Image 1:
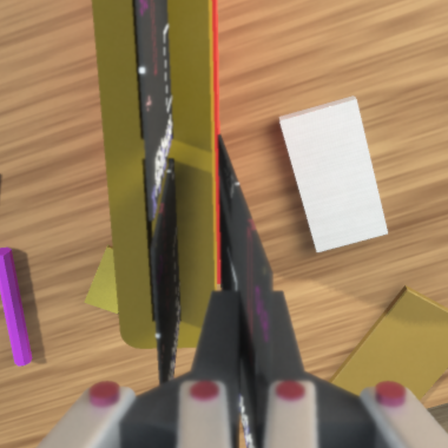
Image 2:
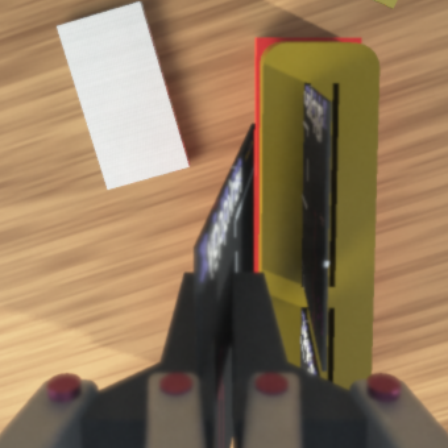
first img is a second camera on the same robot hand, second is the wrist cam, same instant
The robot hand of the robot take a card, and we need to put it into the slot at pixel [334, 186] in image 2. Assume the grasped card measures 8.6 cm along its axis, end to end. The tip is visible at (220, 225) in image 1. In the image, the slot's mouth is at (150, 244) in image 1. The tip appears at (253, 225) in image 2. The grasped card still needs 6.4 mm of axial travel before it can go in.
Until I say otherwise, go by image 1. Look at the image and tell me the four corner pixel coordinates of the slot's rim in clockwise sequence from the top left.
(142, 160), (148, 160), (157, 319), (152, 319)
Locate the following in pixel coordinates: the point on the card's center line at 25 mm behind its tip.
(230, 263)
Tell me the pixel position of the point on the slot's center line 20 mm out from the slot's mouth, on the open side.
(142, 279)
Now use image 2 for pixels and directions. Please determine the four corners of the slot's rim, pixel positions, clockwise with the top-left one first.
(332, 85), (339, 85), (335, 285), (328, 285)
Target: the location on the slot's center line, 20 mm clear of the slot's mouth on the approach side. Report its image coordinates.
(343, 203)
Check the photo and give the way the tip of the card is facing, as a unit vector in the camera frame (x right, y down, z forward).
[0.13, -0.21, 0.97]
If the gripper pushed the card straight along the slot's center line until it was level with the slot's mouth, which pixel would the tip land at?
(253, 219)
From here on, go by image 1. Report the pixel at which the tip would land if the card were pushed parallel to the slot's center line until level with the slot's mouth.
(221, 215)
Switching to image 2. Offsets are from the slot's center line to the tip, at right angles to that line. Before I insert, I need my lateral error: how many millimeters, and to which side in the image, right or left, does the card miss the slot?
21.2 mm, left
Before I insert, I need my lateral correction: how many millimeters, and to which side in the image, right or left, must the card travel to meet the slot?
21.2 mm, right
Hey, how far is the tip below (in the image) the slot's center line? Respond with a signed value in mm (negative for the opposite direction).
9.0
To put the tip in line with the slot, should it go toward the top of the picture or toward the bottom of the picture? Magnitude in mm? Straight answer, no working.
up, 9.0 mm
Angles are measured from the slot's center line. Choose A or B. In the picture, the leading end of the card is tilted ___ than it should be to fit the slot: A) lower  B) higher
B
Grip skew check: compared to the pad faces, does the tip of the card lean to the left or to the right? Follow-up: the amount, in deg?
right, 7 degrees
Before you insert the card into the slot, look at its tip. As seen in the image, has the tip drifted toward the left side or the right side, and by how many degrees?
The right side, 6 degrees
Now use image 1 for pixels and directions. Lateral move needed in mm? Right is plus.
-19.7 mm
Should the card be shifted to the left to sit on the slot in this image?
Yes
